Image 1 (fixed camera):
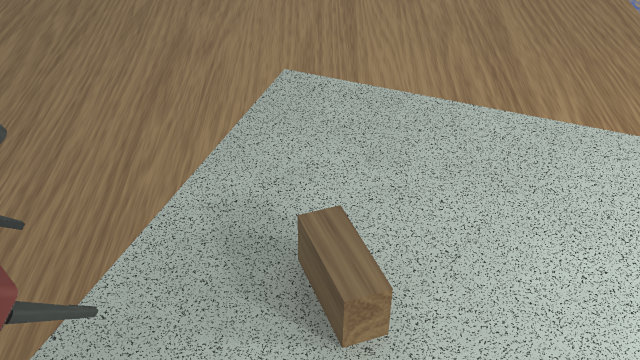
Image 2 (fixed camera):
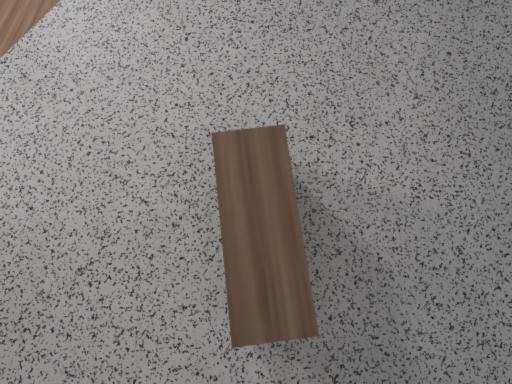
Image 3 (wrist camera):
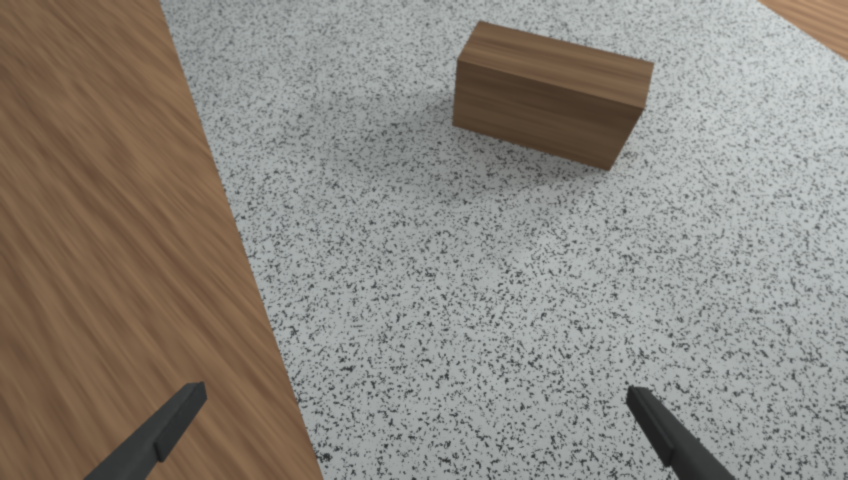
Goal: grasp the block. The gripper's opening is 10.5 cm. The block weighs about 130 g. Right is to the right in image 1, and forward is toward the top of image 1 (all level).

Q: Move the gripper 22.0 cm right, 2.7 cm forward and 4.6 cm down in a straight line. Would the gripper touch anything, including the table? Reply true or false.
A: false
